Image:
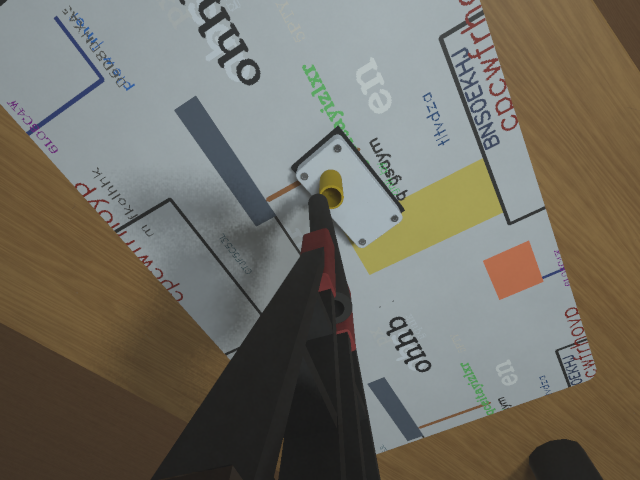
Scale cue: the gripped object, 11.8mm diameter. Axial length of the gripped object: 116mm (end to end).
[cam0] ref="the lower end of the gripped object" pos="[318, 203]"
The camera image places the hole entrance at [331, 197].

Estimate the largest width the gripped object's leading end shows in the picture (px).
20
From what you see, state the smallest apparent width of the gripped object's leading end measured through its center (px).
19
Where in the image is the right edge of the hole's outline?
[341, 197]
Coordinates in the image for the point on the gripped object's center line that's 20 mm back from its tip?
[319, 213]
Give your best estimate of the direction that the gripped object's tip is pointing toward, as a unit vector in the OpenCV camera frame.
[-0.07, -0.40, 0.92]
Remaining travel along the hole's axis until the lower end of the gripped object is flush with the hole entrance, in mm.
9 mm
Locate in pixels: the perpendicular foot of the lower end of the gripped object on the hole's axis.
[331, 202]
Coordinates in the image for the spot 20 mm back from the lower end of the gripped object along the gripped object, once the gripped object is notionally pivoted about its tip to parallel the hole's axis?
[317, 215]
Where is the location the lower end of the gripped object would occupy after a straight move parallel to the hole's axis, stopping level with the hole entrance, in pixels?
[318, 198]
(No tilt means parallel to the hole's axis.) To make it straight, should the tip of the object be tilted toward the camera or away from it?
The tip should be tilted 4° toward the camera.
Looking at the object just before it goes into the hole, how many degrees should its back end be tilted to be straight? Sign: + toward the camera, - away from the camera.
-4°
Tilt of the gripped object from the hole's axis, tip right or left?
Left
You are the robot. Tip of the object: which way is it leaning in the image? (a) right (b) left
b
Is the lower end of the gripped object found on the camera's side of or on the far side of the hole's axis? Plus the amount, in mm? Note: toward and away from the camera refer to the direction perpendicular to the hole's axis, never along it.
1 mm to the far side
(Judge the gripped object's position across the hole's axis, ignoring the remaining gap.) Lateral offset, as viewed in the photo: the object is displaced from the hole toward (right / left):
Left
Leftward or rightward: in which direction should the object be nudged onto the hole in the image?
Rightward
